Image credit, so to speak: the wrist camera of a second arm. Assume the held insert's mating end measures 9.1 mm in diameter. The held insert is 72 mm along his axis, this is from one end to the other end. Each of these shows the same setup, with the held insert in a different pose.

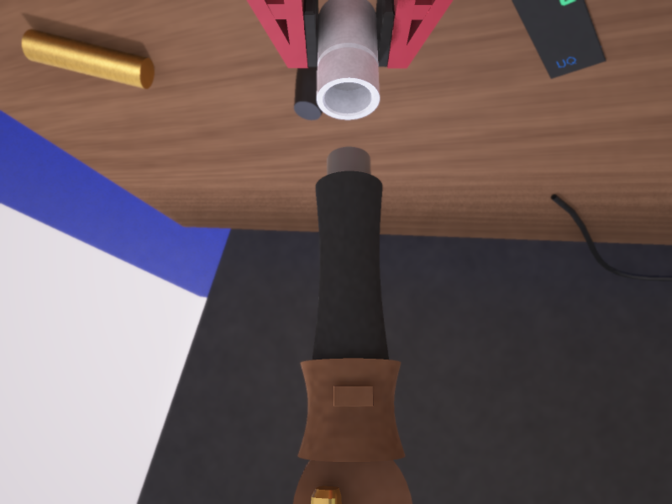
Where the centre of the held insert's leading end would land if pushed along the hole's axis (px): (348, 100)

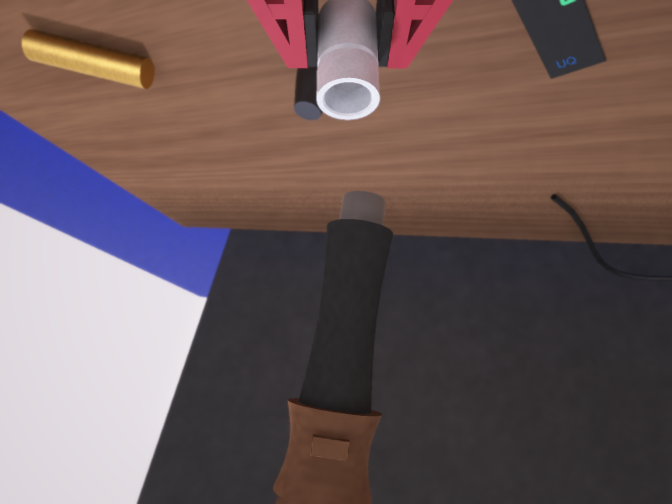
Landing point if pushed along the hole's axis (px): (362, 109)
